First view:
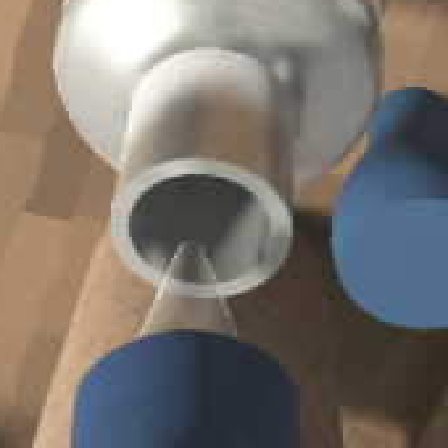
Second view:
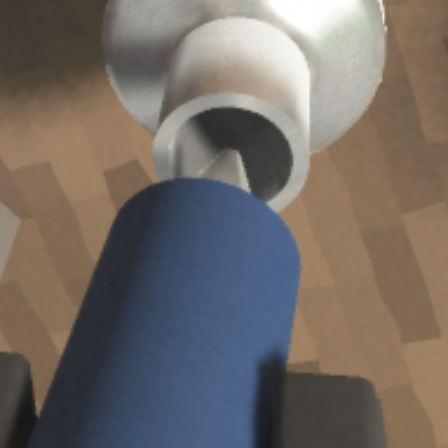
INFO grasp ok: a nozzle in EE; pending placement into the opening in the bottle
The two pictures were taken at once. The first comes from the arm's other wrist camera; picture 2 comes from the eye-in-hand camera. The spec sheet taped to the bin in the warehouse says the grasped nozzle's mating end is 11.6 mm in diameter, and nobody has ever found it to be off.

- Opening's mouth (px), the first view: (200, 230)
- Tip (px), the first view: (190, 250)
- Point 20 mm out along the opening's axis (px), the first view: (180, 416)
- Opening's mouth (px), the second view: (230, 159)
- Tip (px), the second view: (229, 157)
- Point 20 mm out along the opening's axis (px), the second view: (216, 289)
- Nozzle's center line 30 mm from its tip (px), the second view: (174, 368)
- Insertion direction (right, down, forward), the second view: [0.11, -0.42, 0.90]
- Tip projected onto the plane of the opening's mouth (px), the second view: (230, 149)
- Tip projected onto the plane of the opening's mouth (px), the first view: (192, 238)

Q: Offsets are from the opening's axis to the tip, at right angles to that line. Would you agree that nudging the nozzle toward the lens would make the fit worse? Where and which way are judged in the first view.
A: No

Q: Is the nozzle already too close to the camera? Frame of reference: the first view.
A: No

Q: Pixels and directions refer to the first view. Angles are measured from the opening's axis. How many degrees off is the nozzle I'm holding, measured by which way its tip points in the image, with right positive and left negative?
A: -4°

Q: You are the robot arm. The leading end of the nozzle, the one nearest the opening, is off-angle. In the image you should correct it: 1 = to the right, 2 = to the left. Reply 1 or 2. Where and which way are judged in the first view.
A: 1

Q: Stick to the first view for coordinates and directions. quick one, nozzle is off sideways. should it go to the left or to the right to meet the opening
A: to the right

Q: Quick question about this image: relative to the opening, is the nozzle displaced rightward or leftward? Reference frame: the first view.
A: It's displaced leftward.

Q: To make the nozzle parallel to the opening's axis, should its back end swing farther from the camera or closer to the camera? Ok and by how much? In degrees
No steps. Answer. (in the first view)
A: Closer, 3°

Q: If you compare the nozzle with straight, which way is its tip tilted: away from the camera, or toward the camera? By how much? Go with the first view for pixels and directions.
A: Toward the camera, 3 degrees
